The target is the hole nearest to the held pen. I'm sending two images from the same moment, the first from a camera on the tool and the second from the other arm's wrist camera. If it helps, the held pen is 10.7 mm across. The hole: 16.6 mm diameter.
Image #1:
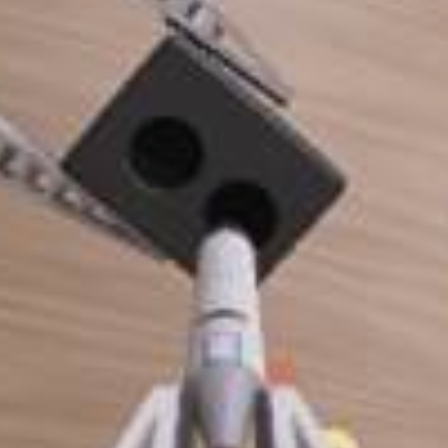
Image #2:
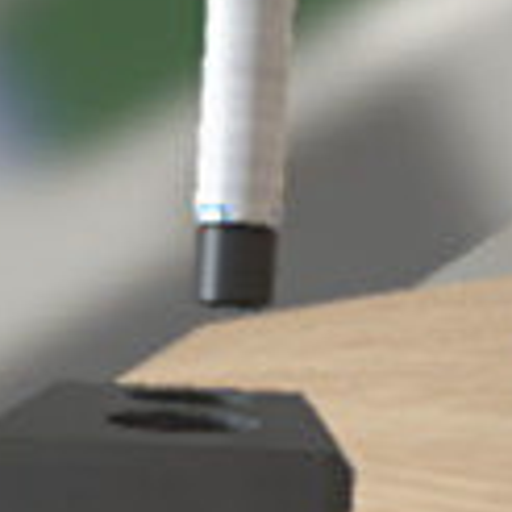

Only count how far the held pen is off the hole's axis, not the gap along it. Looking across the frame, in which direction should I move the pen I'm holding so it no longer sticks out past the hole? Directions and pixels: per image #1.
To the right.

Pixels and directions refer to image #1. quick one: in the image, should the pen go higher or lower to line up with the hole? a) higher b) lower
a
